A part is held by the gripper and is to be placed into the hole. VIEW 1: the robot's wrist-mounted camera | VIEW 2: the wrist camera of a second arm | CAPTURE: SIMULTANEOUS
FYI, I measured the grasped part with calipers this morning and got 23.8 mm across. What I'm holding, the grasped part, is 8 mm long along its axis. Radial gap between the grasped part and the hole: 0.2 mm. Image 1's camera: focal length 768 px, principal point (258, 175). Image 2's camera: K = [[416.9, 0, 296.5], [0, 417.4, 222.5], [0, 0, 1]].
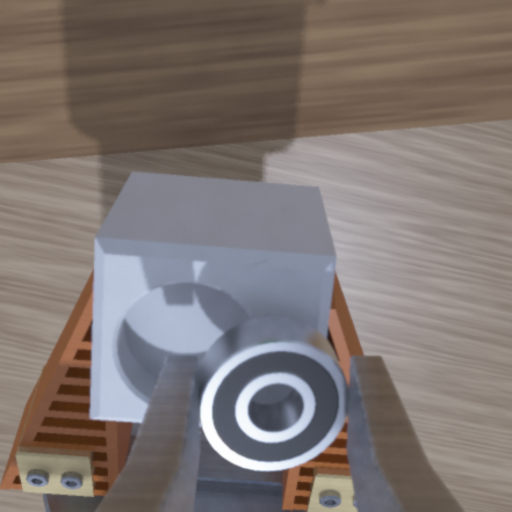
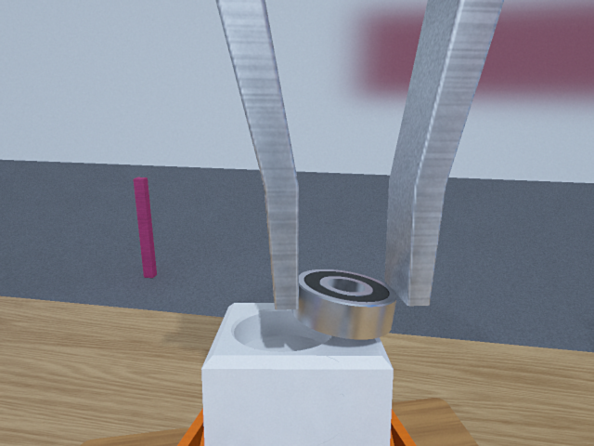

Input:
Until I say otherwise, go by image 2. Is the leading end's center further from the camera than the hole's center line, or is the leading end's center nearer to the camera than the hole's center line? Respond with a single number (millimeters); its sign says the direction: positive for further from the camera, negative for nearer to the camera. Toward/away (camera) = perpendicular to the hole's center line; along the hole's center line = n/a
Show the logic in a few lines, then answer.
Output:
Image 2: leading end at (341, 315), hole at (283, 327)
Image 1: leading end at (268, 380), hole at (187, 349)
Let g be the gap along the axis, d the offset away from image 2's camera, and s the offset to the right in image 2
s ≈ 14.0 mm
In image 2 it looks 2.5 mm out along the axis: 0.91 g + 0.41 d - 0.03 s = 2.5
In image 1 it looks 2.8 mm out along the axis: 0.5 g - 0.87 d - 0.05 s = 2.8
Solving: g = 4.0 mm, d = -1.7 mm
Final answer: -1.7
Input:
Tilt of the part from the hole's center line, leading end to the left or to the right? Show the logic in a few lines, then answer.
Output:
Leading end at (341, 315)
10 mm back along its center line: (347, 275)
If it were straight, that would be at (342, 275)
The difference has a component of 5.7 px to the right
At about 4.29 px/mm, that's 5.7 / 4.29 = 1.3 mm
Its tail end leans asin(1.3 / 10) = 7° that way, so its leading end points to the left
Final answer: Left
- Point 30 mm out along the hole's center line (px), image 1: (167, 464)
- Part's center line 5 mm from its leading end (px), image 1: (273, 398)
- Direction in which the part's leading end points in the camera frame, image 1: [-0.13, -0.30, 0.94]
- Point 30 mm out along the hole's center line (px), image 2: (282, 205)
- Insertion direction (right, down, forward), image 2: [0.00, 0.98, 0.18]
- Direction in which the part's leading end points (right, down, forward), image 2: [-0.14, 0.97, 0.19]
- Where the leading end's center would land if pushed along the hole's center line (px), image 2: (340, 331)
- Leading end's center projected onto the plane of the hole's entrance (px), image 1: (268, 368)
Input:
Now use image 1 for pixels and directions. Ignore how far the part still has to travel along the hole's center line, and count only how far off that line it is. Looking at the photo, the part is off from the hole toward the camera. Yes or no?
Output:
No
